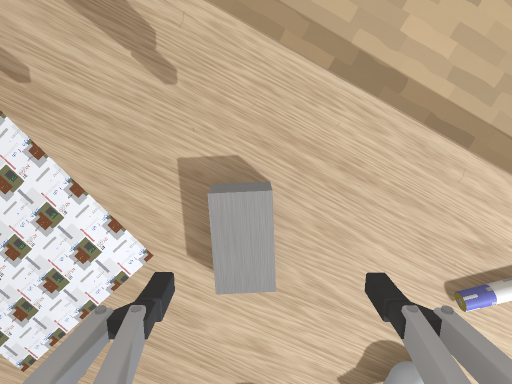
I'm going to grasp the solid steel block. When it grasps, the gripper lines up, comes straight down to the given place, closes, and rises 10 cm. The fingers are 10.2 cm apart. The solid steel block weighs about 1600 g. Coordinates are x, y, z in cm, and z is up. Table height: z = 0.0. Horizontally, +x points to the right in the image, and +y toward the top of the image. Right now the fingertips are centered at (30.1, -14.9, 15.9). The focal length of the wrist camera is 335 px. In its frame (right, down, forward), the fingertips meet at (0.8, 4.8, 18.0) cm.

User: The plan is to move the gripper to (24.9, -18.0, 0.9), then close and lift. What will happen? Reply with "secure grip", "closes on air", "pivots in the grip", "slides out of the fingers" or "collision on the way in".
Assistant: collision on the way in
